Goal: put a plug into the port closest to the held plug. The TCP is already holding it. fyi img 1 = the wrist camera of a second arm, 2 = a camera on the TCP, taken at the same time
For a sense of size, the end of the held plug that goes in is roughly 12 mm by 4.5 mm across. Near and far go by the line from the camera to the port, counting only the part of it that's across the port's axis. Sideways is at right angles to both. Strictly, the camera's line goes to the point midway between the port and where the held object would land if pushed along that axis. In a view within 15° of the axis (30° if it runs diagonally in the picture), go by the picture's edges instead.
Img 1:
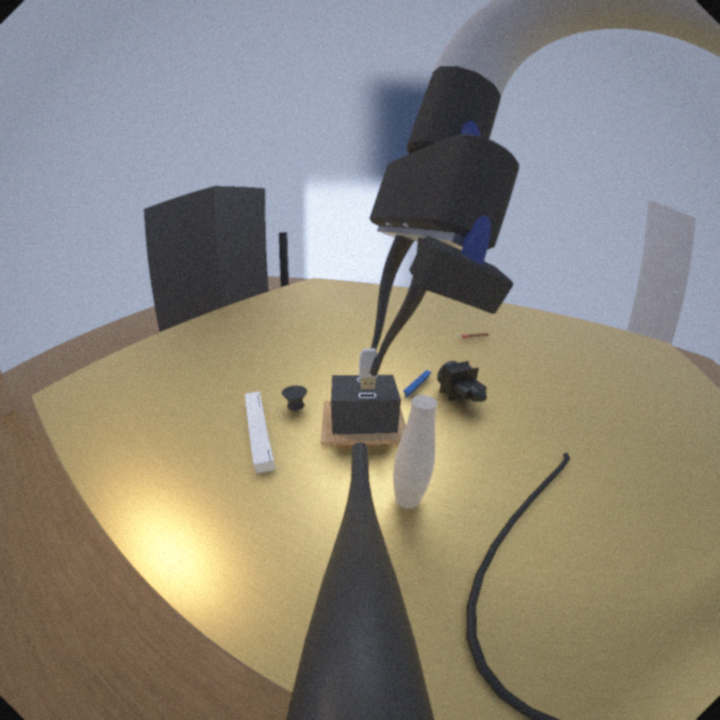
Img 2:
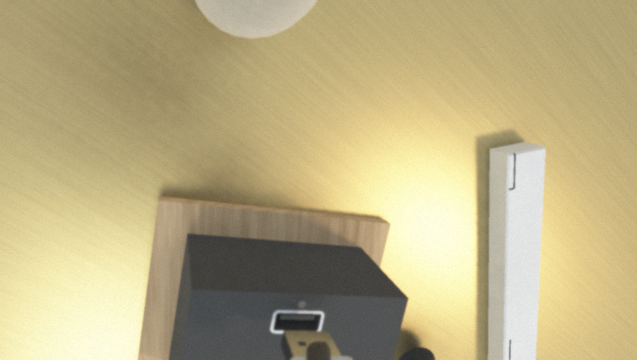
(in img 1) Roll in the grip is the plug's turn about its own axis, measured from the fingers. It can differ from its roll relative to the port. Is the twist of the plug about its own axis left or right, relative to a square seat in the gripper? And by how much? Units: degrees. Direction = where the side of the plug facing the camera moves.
left, 12.0°
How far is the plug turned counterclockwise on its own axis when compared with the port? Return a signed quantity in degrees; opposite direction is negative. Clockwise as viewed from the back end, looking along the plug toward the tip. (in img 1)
0.0
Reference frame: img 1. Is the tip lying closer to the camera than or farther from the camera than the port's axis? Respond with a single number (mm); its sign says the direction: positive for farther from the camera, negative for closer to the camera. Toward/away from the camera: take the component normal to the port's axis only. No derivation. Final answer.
-0.1
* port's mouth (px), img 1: (367, 395)
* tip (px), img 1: (367, 388)
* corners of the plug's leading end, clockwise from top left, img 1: (360, 386), (374, 386), (375, 389), (361, 389)
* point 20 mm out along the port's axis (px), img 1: (368, 375)
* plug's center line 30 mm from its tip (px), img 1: (369, 356)
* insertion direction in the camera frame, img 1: [-0.02, 0.90, 0.43]
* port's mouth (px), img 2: (297, 322)
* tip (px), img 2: (304, 338)
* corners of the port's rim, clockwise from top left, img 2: (276, 312), (322, 313), (318, 331), (272, 330)
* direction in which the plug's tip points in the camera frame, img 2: [-0.29, -0.27, 0.92]
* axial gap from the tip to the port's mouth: 7.6 mm
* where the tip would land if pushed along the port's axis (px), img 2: (297, 321)
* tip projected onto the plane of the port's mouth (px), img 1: (367, 395)
